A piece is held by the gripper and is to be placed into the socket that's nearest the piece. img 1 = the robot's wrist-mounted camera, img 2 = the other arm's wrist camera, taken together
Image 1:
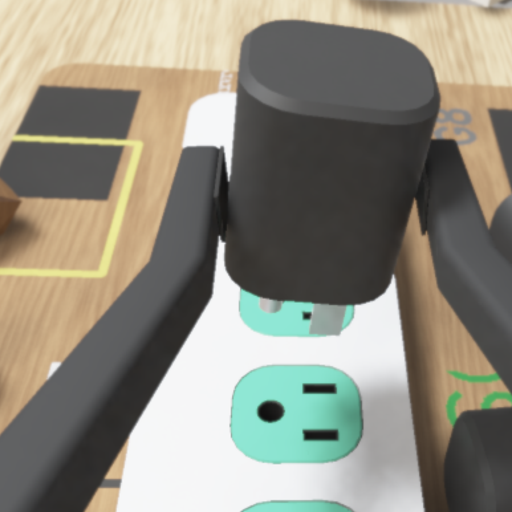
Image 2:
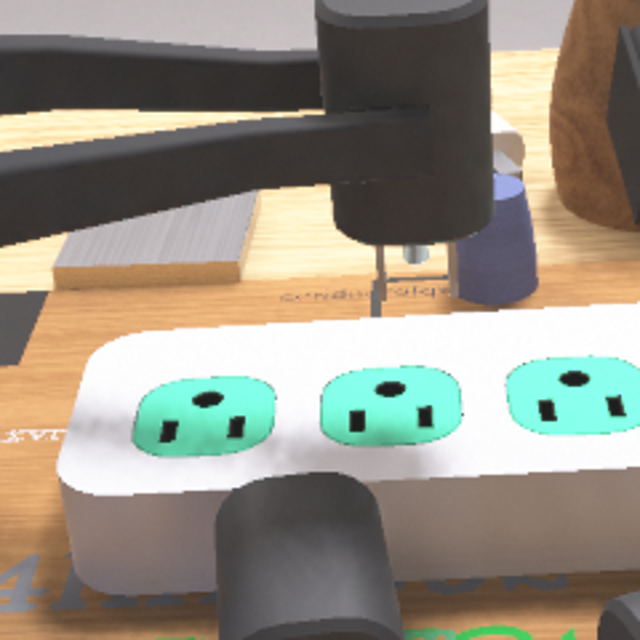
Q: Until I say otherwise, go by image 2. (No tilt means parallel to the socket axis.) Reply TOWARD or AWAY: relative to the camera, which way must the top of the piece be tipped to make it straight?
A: AWAY

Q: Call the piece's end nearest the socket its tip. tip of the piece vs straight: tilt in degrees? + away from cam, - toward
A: +5.1°

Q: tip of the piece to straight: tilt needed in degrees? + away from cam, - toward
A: -5.1°

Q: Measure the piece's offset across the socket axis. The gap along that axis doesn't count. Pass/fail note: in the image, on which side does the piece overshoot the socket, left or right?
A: Right

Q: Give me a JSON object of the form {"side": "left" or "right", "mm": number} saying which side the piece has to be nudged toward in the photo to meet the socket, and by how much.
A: {"side": "left", "mm": 6.4}

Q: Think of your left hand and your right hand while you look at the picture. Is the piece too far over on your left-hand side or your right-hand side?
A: It's too far over on the right-hand side.
